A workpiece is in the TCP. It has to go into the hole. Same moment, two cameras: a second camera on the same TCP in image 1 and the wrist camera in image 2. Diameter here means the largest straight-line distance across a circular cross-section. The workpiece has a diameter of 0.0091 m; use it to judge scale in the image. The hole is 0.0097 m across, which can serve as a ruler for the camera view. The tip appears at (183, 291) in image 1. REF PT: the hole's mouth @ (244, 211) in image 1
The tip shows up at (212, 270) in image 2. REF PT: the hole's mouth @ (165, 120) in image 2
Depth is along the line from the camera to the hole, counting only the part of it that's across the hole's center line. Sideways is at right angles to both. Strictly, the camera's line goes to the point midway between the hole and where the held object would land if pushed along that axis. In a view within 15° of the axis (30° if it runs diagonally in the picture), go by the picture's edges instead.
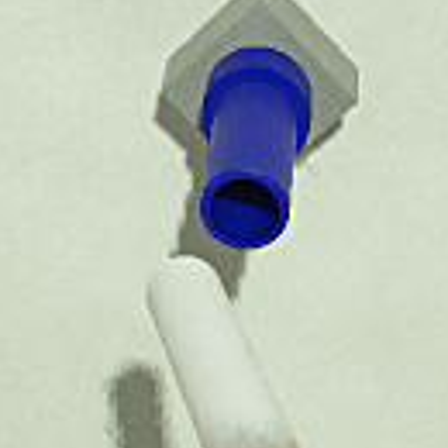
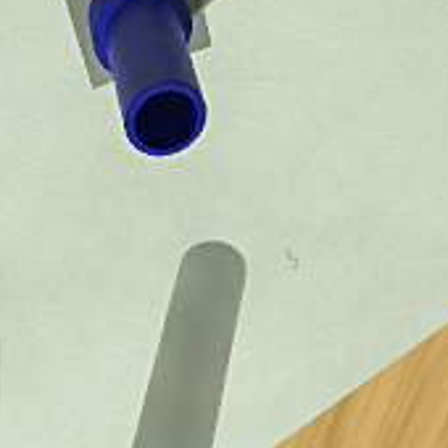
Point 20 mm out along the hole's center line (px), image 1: (234, 286)
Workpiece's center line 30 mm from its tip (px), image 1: (233, 408)
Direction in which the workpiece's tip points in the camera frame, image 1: [-0.27, -0.55, 0.79]
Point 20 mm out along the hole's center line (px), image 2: (185, 192)
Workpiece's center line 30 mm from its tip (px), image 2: (181, 404)
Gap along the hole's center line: 29.5 mm
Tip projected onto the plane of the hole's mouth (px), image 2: (181, 158)
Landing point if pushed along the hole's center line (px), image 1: (202, 179)

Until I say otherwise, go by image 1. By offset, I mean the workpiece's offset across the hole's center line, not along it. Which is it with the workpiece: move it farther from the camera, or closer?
Move it farther from the camera, 3.5 mm.

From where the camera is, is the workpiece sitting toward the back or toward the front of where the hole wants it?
front

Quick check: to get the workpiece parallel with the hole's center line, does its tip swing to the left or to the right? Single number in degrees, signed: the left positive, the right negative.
-14

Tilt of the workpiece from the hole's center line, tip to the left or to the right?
Left

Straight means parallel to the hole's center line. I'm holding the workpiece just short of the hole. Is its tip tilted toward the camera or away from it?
Away from the camera.

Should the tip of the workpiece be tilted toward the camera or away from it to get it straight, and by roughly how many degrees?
Toward the camera, 8°

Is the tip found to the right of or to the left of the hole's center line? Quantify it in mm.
Left, 6.1 mm

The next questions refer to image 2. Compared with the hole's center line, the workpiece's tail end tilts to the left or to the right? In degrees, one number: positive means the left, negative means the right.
+15

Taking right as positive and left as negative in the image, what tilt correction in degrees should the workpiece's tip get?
-15°
